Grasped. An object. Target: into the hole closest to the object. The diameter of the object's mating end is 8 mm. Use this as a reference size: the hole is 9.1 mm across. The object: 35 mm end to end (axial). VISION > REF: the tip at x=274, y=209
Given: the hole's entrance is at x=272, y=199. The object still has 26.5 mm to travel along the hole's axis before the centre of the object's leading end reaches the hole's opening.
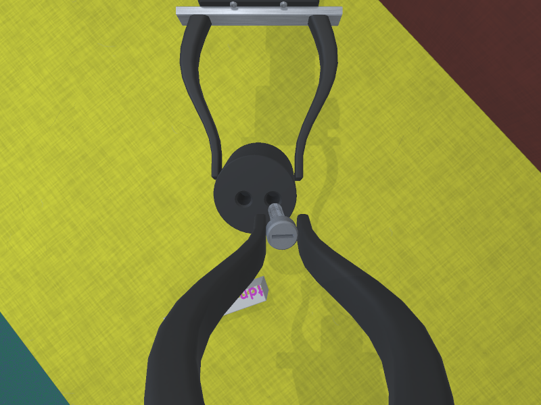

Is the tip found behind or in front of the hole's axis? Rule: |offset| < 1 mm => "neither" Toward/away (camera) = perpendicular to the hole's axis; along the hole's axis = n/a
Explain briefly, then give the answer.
Tip at x=274, y=209, hole at x=272, y=199
Gap along the axis ≈ 26.5 mm
Pushed straight in, it lands at x=275, y=194
Its miss has a component of 5.4 px toward the viewer
Scale that way ≈ 1.47 px/mm
Offset = 5.4 / 1.47 = 3.7 mm
Answer: In front

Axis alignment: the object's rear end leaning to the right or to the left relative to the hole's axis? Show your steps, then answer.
Tip at x=274, y=209
30 mm back along its center line: x=281, y=231
If it were straight, that would be at x=274, y=231
The difference has a component of 7.3 px to the right
At about 2.07 px/mm, that's 7.3 / 2.07 = 3.5 mm
Its rear end leans asin(3.5 / 30) = 7° that way, so its tip points to the left
Answer: Right

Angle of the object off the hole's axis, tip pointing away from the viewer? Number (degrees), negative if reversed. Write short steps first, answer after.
If it were straight, the object would be seen about 21° from end-on
It's seen about 22° from end-on
Its rear end leans 22 - 21 = 1° away from the viewer, so its tip points toward the viewer
Answer: -1
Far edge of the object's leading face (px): x=274, y=215
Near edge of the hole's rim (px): x=273, y=193
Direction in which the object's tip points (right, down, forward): [-0.09, -0.35, 0.93]
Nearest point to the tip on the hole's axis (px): x=272, y=215
